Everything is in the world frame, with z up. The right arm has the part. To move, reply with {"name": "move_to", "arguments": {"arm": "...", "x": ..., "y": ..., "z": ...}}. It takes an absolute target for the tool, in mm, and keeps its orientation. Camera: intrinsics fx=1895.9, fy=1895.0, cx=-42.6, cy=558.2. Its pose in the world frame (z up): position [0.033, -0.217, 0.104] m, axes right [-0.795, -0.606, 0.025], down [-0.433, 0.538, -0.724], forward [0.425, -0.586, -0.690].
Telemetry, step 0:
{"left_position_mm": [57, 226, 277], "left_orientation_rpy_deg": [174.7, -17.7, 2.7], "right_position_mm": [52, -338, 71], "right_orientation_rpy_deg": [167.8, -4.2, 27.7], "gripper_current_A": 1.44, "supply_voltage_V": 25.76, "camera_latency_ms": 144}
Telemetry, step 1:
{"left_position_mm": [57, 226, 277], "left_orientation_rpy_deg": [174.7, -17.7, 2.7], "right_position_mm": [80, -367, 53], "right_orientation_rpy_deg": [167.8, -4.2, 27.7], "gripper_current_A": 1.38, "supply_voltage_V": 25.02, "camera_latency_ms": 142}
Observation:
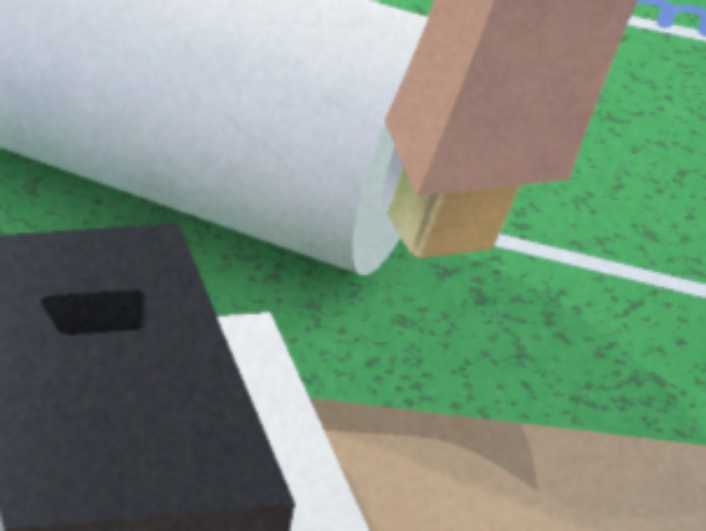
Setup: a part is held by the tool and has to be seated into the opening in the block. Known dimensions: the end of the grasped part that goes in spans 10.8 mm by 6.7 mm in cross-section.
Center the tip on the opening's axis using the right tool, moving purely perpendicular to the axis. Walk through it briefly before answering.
Now at [80, -367, 53]
Move by [27, 21, 0]
x: 80 + 27 = 107
y: -367 + 21 = -346
z: 53 + 0 = 53
=> {"name": "move_to", "arguments": {"arm": "right", "x": 107, "y": -346, "z": 53}}
